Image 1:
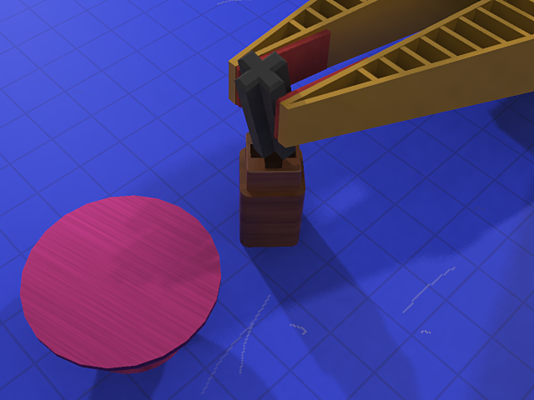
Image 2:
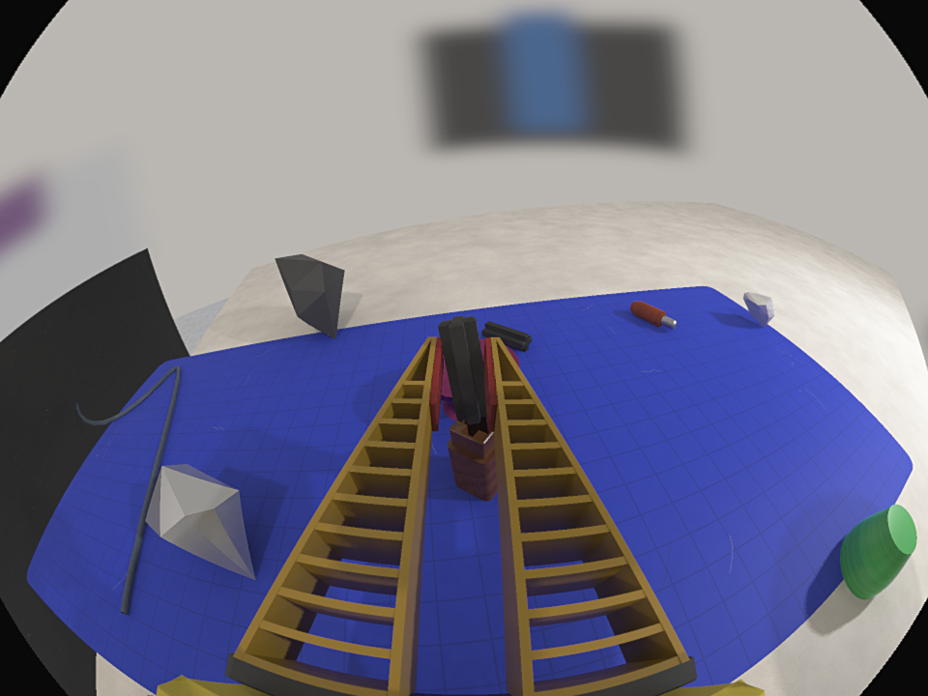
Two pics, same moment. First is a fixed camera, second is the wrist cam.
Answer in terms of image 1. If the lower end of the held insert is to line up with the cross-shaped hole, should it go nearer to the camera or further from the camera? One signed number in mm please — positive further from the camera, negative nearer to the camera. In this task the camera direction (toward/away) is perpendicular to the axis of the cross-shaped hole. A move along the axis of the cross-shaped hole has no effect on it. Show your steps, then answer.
Image 1: bottom at x=276, y=142, cross-shaped hole at x=273, y=150
Image 2: bottom at x=474, y=416, cross-shaped hole at x=476, y=423
Let g be the gap along the axis, d the offset away from image 1's camera, and s the offset to the right in image 1
s ≈ 0.8 mm
In image 1 it looks 2.7 mm out along the axis: 0.65 g + 0.76 d = 2.7
In image 2 it looks 2.6 mm out along the axis: 0.71 g - 0.49 d - 0.51 s = 2.6
Solving: g = 4.2 mm, d = 0.0 mm
Final answer: 0.0
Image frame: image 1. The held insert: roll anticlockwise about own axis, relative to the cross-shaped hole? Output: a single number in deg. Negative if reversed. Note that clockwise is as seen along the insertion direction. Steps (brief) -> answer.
Across its bottom, its midline runs from x=261, y=153 to x=291, y=131
Matched to the cross-shaped hole, that would run from x=257, y=144 to x=295, y=140
So it's rolled about 35° anticlockwise
Final answer: 35
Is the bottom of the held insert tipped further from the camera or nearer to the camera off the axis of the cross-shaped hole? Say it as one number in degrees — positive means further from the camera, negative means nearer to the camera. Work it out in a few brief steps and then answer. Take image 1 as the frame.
If it were straight, the held insert would be seen about 42° from end-on
It's seen about 29° from end-on
Its back end leans 42 - 29 = 13° nearer to the camera, so its bottom points further from the camera
Final answer: 13
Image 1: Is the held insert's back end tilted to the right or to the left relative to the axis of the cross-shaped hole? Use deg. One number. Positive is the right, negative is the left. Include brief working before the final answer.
Bottom at x=276, y=142
30 mm back along its center line: x=264, y=88
If it were straight, that would be at x=281, y=68
The difference has a component of 15.7 px to the left
At about 3.75 px/mm, that's 15.7 / 3.75 = 4.2 mm
Its back end leans asin(4.2 / 30) = 8° that way, so its bottom points to the right
Final answer: -8
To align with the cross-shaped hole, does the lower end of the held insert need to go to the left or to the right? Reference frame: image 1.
Left
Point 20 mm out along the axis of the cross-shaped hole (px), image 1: x=276, y=105
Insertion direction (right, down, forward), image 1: [-0.04, 0.60, 0.80]
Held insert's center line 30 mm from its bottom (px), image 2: x=461, y=343
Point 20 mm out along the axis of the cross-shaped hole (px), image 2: x=473, y=384
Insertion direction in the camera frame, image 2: [0.09, 0.84, 0.53]
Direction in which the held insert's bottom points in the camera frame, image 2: [0.17, 0.94, 0.28]
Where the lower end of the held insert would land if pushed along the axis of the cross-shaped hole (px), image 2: x=475, y=424
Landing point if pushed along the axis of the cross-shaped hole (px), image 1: x=275, y=151
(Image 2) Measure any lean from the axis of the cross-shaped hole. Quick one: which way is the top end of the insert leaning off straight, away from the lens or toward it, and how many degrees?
Away from the lens, 15°
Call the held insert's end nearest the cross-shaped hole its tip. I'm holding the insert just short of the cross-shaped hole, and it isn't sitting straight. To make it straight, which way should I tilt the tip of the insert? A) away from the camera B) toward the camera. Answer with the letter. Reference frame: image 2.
A
